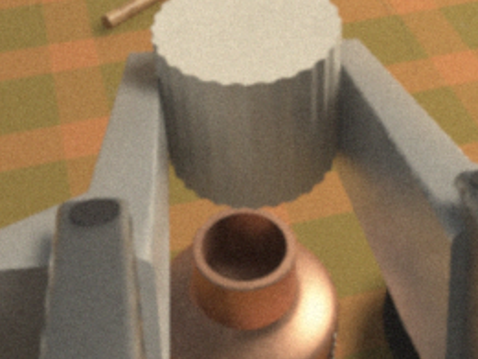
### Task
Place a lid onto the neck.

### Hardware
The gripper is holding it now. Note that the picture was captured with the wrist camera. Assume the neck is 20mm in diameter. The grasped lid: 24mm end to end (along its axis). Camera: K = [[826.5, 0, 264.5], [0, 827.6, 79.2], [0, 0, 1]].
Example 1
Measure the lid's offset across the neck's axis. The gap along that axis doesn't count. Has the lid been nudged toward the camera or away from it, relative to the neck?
Toward it

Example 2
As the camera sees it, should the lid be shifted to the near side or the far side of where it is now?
the far side

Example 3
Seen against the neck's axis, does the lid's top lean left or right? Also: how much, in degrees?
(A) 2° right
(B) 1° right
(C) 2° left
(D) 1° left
C

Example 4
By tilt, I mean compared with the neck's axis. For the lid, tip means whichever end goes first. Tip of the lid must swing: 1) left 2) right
1
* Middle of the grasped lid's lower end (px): (253, 146)
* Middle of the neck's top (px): (244, 245)
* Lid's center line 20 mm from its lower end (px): (247, 47)
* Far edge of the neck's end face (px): (244, 206)
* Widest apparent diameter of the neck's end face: 101 px
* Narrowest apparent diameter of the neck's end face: 81 px
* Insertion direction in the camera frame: [-0.01, 0.76, 0.65]
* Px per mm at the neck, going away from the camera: 4.2
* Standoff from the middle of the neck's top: 30.5 mm
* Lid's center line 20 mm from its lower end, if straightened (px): (253, 48)
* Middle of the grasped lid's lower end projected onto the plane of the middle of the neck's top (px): (252, 263)
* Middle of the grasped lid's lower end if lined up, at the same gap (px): (243, 128)
